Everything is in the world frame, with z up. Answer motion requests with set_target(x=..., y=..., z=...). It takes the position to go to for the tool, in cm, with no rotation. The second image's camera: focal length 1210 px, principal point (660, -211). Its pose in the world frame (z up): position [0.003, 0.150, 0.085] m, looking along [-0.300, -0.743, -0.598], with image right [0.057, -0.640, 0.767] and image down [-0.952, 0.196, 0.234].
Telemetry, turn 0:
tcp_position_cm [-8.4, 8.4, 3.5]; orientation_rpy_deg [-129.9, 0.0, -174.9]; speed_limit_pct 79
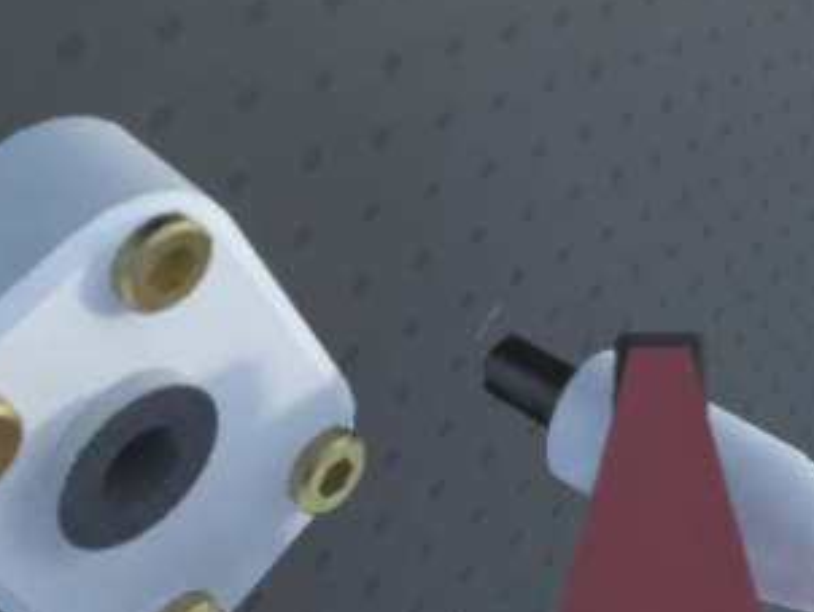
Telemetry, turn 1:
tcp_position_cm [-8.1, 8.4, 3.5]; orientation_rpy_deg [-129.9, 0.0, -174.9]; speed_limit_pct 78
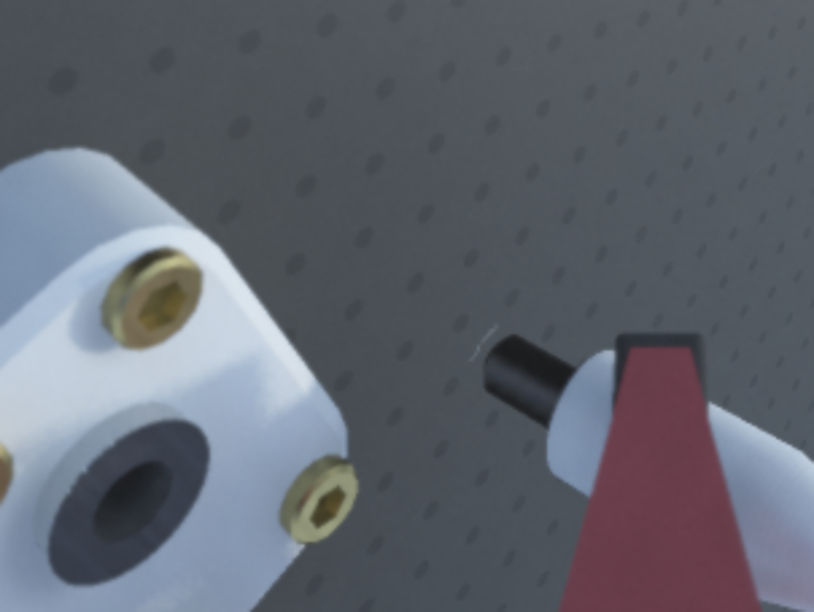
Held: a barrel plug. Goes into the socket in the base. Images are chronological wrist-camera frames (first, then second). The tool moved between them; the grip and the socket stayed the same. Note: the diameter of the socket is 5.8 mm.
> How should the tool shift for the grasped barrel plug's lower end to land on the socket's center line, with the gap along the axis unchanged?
set_target(x=-7.0, y=11.9, z=3.5)

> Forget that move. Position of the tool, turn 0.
[-8.4, 8.4, 3.5]
